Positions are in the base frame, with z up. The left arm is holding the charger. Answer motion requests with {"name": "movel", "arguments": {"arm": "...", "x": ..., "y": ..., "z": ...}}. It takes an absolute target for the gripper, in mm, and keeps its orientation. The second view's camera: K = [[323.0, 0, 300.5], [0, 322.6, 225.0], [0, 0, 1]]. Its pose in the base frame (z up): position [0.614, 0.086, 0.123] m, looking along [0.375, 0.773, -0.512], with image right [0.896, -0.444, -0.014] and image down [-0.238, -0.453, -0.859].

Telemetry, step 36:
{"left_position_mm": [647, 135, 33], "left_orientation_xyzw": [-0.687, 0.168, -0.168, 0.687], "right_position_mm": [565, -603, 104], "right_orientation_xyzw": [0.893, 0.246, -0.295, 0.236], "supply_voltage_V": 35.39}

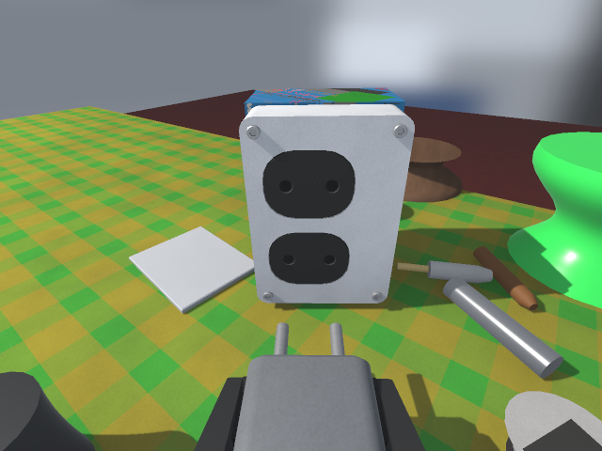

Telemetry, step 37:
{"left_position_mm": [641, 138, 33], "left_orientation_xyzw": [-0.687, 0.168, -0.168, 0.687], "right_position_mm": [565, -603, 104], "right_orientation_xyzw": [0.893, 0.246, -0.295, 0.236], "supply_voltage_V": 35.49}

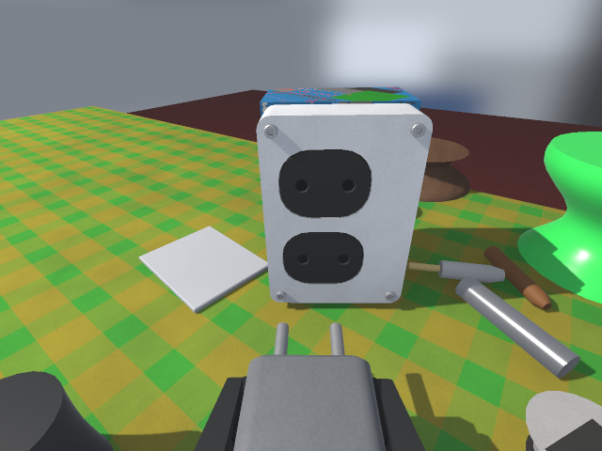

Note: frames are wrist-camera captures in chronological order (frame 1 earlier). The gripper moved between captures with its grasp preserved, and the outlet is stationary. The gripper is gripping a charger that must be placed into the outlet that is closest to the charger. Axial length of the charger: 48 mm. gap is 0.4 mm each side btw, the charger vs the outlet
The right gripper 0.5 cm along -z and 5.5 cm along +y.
{"name": "movel", "arguments": {"arm": "right", "x": 565, "y": -548, "z": 99}}
